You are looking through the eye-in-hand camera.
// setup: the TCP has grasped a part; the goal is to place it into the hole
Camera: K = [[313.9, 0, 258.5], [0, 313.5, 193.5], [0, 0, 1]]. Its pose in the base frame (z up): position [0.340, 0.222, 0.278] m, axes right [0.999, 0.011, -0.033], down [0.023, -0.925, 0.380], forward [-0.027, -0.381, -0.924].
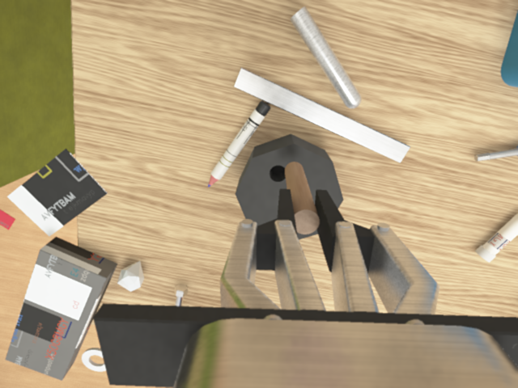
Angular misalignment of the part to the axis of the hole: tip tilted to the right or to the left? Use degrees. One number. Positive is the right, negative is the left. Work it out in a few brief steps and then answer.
Tip at [294, 170]
50 mm back along its center line: [300, 197]
If it were straight, that would be at [300, 197]
The difference has a component of 0.0 px to the left
At about 1.73 px/mm, that's 0.0 / 1.73 = 0.0 mm
Its rear end leans asin(0.0 / 50) = 0° that way
Final answer: 0
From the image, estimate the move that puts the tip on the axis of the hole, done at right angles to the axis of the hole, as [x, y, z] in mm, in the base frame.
[-10.7, -9.6, 0.0]
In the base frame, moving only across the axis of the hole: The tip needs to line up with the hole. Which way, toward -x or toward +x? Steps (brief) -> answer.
Move to the right ≈ -12.3 mm, along [0.98, 0.18, 0.00]
Move further from the camera ≈ 7.6 mm, along [0.18, -0.98, 0.00]
x: -12.3 × 0.98 + 7.6 × 0.18 = -10.7 mm
Final answer: -x
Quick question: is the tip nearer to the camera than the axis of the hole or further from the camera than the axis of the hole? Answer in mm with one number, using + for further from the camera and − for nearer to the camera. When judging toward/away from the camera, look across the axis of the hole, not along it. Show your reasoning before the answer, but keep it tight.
Tip at [294, 170], hole at [278, 173]
Gap along the axis ≈ 21.0 mm
Pushed straight in, it lands at [292, 162]
Its miss has a component of 9.0 px nearer to the camera
Scale that way ≈ 1.2 px/mm
Offset = 9.0 / 1.2 = 7.5 mm
Final answer: -7.5
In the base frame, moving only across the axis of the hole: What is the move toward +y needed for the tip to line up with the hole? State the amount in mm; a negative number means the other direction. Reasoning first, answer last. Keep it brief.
Move to the right ≈ -12.3 mm, along [0.98, 0.18, 0.00]
Move further from the camera ≈ 7.6 mm, along [0.18, -0.98, 0.00]
y: -12.3 × 0.18 + 7.6 × -0.98 = -9.7 mm
Final answer: -9.7
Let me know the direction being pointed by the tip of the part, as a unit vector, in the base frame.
[0.00, 0.00, -1.00]
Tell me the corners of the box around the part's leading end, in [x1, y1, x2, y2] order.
[284, 161, 303, 179]
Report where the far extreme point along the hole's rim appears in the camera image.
[279, 181]
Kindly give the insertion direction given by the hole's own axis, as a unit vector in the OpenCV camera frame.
[0.03, -0.38, 0.92]
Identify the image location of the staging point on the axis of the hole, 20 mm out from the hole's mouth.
[278, 182]
